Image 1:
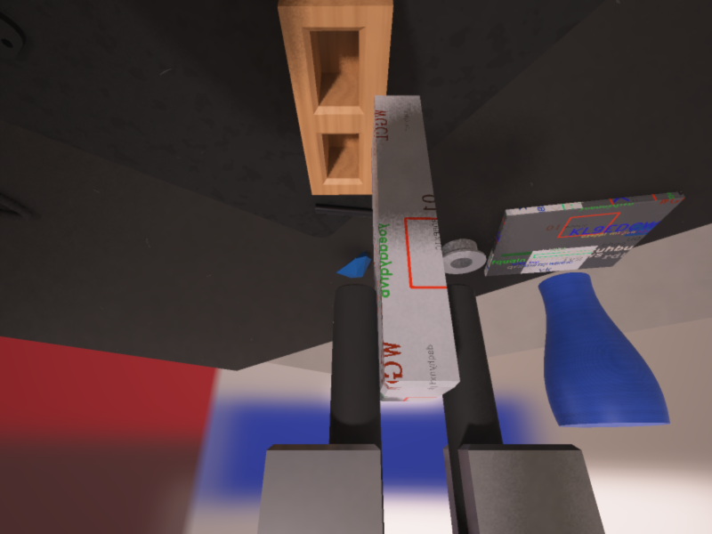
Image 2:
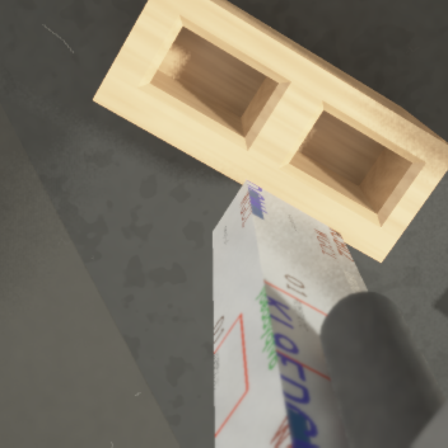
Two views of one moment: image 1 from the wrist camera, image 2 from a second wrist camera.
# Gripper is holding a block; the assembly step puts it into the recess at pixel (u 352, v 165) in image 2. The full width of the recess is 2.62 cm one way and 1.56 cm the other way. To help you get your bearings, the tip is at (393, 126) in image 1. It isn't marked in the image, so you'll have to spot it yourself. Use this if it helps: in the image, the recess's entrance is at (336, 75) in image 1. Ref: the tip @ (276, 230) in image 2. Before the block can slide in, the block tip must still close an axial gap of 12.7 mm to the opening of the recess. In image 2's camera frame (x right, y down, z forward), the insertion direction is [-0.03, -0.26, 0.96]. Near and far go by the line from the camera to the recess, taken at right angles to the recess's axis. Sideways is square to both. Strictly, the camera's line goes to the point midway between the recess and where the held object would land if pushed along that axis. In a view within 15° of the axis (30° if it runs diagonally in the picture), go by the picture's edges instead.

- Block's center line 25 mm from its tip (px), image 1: (397, 179)
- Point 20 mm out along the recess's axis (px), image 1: (334, 113)
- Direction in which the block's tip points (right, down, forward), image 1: [0.00, -0.88, 0.48]
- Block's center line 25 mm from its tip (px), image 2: (288, 281)
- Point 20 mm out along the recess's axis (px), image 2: (371, 193)
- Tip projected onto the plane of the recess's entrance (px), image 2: (271, 210)
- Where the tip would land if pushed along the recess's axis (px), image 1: (391, 103)
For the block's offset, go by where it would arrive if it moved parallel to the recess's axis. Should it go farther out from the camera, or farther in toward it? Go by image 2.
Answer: Farther in toward the camera, 2.7 mm.
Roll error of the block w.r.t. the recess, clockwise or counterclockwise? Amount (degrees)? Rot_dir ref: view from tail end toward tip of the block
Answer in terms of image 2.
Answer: 0 degrees
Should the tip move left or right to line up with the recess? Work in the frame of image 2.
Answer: Right
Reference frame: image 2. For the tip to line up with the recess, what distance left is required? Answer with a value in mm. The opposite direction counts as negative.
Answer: -22.4
